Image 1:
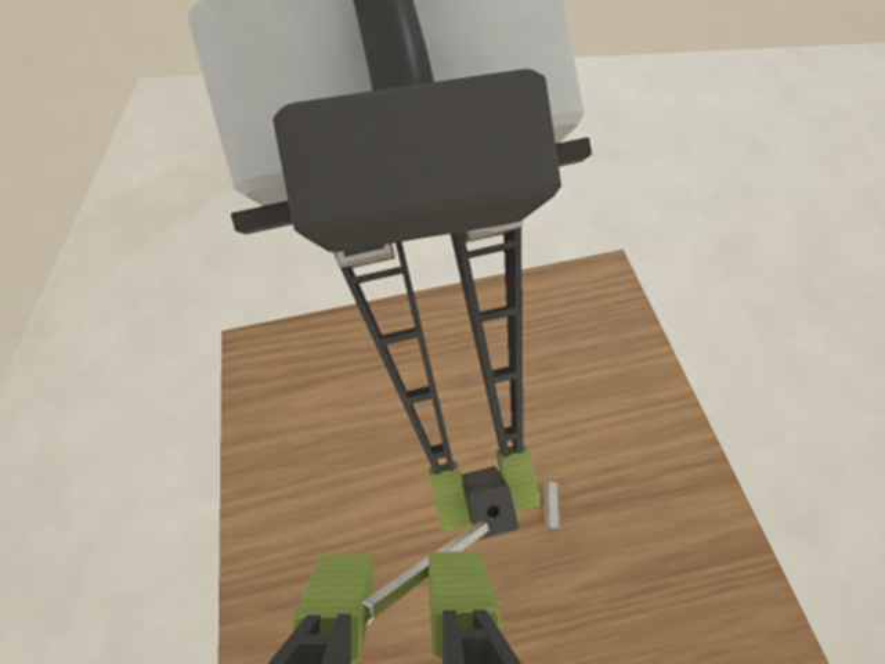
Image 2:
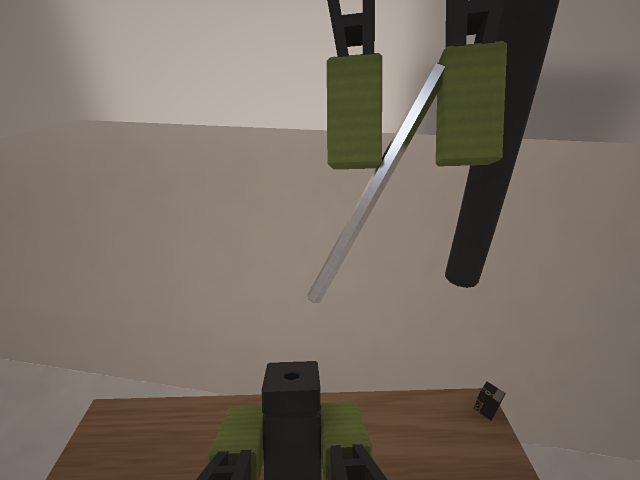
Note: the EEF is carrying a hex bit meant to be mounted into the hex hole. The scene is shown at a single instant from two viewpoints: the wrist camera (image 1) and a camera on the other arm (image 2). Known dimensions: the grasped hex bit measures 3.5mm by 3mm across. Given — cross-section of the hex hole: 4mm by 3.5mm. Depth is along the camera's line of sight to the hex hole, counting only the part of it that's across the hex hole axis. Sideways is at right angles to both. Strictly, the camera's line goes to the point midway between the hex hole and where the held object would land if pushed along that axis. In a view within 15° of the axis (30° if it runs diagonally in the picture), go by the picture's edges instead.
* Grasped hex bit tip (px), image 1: x=482, y=527
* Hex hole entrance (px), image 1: x=493, y=512
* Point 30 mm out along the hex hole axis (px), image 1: x=514, y=557
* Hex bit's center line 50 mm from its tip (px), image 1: x=374, y=606
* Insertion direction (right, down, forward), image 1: [-0.06, 0.03, 1.00]
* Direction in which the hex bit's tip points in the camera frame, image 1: [0.43, 0.13, 0.89]
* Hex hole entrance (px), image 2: x=291, y=375
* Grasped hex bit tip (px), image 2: x=313, y=299
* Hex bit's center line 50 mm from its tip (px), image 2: x=433, y=82
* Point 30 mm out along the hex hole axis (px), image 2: x=289, y=254
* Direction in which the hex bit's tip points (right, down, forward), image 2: [-0.45, 0.85, 0.27]
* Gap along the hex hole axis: 20.3 mm
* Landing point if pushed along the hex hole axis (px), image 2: x=314, y=384
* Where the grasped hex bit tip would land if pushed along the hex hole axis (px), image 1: x=473, y=501
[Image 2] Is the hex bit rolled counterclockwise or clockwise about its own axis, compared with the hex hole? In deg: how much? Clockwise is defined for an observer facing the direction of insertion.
Unclear from this view: somewhere between 16° clockwise and 12° counterclockwise. I'd look again from closer, or from another side.
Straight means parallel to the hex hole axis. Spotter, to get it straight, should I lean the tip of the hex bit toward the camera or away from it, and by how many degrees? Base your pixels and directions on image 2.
Toward the camera, 14°
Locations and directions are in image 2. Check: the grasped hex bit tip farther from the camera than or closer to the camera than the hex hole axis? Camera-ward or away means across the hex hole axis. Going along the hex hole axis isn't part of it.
Closer
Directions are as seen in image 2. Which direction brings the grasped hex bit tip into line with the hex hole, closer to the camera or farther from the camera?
Farther
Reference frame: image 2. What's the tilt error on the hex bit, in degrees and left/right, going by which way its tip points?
26° left
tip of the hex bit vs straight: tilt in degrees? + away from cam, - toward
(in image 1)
+18°
